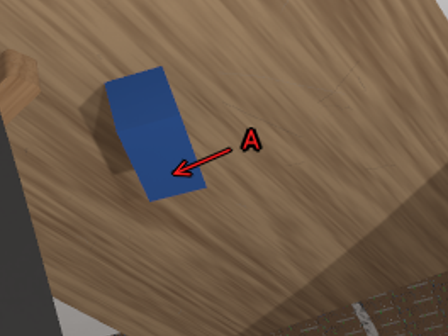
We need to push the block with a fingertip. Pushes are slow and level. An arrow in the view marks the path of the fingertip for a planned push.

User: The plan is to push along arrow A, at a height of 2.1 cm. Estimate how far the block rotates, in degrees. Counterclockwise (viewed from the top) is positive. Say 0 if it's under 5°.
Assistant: -33

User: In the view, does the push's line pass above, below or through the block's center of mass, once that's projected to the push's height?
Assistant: Below it

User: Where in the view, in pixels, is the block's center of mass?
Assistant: [155, 135]

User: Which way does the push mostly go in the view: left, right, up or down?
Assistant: left

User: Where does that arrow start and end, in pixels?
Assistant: From [229, 149] to [174, 173]
